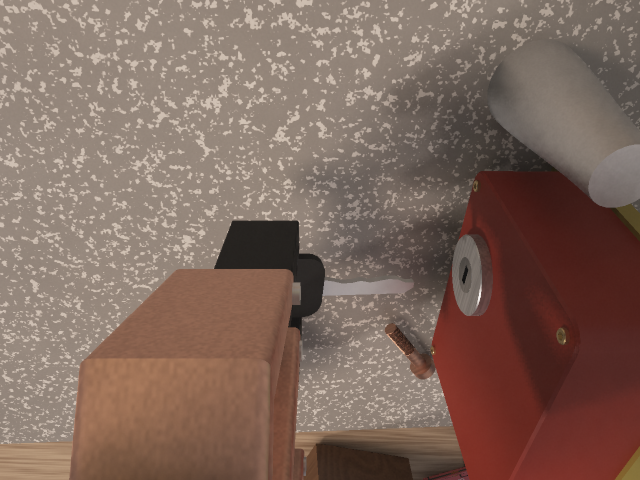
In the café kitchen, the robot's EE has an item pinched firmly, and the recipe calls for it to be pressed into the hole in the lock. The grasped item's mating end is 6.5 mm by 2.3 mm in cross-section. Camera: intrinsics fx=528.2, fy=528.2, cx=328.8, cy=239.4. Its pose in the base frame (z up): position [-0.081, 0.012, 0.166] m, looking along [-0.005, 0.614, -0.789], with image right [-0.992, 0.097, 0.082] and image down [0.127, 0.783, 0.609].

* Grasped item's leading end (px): [412, 283]
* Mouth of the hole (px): [465, 275]
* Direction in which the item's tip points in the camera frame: [0.97, -0.01, 0.23]
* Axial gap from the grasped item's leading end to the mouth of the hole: 19 mm
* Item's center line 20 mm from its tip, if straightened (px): [353, 283]
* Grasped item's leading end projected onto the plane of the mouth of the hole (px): [468, 282]

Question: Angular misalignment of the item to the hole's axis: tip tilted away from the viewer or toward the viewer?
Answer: Away

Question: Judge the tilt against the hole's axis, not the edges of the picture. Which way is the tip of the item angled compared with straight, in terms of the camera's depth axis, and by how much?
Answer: Away from the camera, 7°

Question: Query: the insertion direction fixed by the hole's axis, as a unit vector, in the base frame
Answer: [-0.99, 0.16, 0.00]

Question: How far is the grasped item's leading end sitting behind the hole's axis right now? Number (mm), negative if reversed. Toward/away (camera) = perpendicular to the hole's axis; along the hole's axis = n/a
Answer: -3

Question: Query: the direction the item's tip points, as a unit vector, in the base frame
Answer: [-0.97, 0.23, -0.10]

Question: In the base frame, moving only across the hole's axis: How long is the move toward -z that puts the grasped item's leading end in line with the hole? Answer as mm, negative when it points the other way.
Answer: 4

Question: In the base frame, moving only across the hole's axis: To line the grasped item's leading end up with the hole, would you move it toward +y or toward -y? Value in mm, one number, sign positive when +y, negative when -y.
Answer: 0

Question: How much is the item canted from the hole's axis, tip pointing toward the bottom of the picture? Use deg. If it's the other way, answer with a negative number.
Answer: -1

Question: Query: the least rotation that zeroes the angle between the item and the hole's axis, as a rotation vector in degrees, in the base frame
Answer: [1, 6, 4]
